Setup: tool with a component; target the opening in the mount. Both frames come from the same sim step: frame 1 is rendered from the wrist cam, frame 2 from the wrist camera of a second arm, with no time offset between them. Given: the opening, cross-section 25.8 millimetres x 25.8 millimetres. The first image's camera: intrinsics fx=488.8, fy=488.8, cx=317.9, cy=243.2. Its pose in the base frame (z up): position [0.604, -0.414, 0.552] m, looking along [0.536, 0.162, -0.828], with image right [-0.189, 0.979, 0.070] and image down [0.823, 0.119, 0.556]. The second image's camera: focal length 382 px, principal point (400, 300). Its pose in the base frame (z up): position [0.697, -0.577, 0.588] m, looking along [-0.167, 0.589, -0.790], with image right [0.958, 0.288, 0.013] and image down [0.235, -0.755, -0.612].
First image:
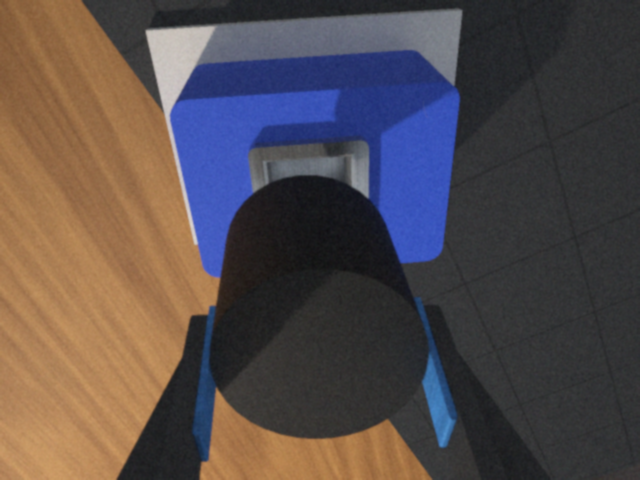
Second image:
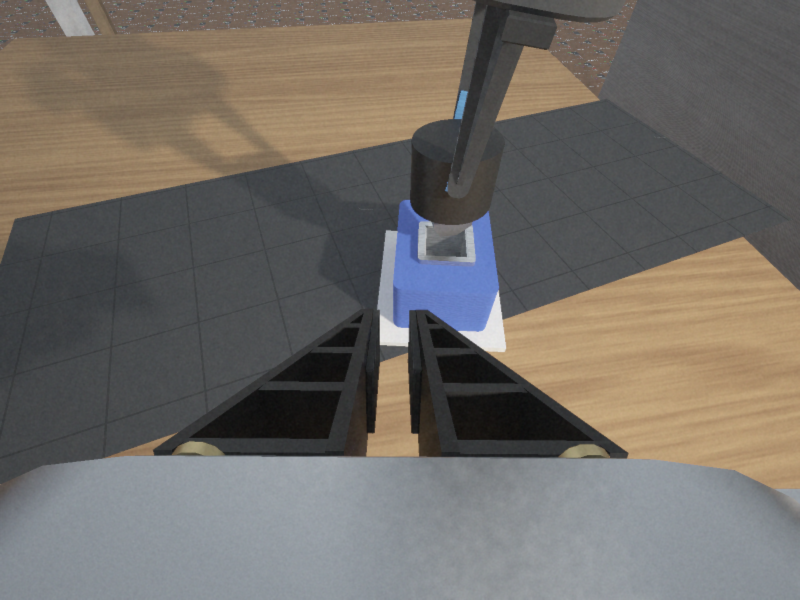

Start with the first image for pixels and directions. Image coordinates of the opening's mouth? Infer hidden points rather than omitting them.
(311, 198)
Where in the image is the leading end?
(305, 213)
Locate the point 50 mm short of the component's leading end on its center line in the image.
(317, 332)
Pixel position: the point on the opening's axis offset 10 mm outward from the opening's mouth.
(313, 214)
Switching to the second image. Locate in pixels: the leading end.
(446, 230)
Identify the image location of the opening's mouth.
(446, 240)
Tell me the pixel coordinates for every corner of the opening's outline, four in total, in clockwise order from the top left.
(426, 226), (465, 228), (467, 256), (426, 254)
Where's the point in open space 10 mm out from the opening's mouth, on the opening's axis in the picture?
(447, 229)
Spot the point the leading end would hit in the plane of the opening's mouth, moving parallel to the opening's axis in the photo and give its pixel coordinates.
(444, 243)
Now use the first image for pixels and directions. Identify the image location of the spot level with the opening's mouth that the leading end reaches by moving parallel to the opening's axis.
(303, 195)
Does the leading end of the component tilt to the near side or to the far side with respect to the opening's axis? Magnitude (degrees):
Far side, 1 deg
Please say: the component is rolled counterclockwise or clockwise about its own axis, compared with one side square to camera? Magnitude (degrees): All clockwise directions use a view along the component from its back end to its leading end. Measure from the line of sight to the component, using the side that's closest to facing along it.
Counterclockwise, 10 deg
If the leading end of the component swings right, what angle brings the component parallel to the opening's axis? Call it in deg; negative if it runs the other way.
0
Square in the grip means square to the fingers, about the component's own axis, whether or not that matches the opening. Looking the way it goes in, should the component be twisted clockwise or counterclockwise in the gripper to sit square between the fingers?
It should be twisted clockwise in the gripper.
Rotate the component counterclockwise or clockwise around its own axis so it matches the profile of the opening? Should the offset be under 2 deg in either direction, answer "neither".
Clockwise
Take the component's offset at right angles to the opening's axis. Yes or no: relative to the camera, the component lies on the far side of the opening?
No
